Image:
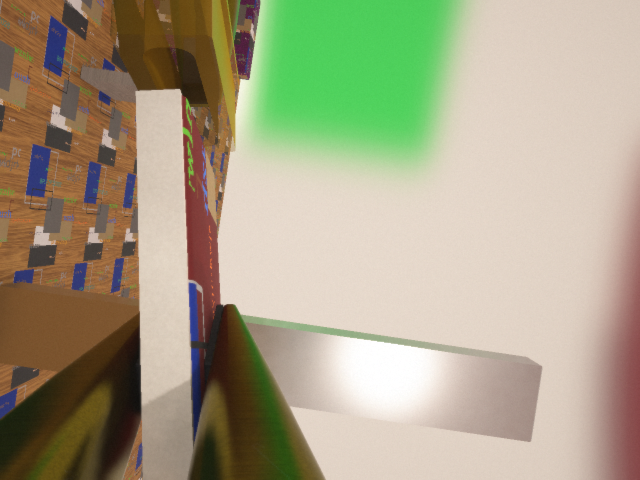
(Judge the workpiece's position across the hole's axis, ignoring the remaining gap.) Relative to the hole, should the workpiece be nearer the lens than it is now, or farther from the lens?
Farther
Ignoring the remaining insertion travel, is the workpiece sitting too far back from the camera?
No.
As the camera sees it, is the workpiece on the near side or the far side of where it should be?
the near side
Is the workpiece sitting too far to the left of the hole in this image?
Yes
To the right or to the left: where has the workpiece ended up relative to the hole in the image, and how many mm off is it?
To the left, 1 mm
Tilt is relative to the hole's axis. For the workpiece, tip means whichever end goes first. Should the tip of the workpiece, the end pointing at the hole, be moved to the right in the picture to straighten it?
Yes
